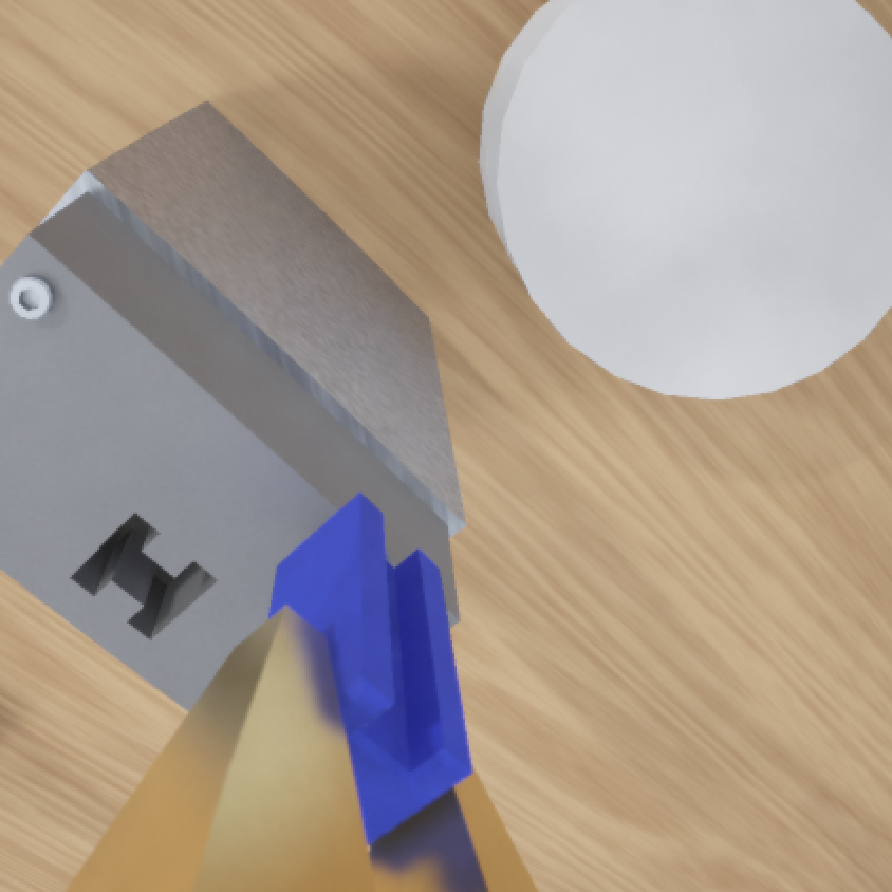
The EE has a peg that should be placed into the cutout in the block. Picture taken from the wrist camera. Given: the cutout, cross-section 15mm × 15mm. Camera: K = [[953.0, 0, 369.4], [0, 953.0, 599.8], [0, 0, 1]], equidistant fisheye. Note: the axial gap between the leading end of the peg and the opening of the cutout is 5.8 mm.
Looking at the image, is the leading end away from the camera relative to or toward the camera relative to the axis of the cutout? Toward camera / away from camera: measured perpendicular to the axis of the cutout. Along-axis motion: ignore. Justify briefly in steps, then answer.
Leading end at [358, 564], cutout at [142, 579]
Gap along the axis ≈ 5.8 mm
Pushed straight in, it lands at [358, 540]
Its miss has a component of 79.8 px toward the camera
Scale that way ≈ 6.23 px/mm
Offset = 79.8 / 6.23 = 12.8 mm
Answer: Toward
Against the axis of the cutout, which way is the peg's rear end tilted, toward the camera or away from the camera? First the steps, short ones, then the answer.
Leading end at [358, 564]
30 mm back along its center line: [358, 699]
If it were straight, that would be at [355, 724]
The difference has a component of 23.8 px toward the camera
At about 7.54 px/mm, that's 23.8 / 7.54 = 3.2 mm
Its rear end leans asin(3.2 / 30) = 6° that way, so its leading end points away from the camera
Answer: Toward
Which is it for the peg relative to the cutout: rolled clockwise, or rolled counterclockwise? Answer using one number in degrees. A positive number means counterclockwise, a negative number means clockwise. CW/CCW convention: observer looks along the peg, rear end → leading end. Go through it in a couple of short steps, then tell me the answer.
Across its leading end, its midline runs from [322, 594] to [395, 532]
Matched to the cutout, that would run from [322, 594] to [395, 532]
So it's rolled about 0°
Answer: 0
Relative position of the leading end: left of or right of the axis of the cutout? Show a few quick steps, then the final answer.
Leading end at [358, 564], cutout at [142, 579]
Gap along the axis ≈ 5.8 mm
Pushed straight in, it lands at [358, 540]
Its miss has a component of 205.3 px right
Scale that way ≈ 7.42 px/mm
Offset = 205.3 / 7.42 = 27.7 mm
Answer: Right
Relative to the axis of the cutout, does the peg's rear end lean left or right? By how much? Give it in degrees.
Left, 1 deg
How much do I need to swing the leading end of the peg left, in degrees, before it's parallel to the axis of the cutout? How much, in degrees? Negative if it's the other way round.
1
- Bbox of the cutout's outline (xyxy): [72, 519, 214, 634]
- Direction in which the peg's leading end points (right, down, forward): [-0.01, -0.48, 0.88]
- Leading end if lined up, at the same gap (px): [134, 603]
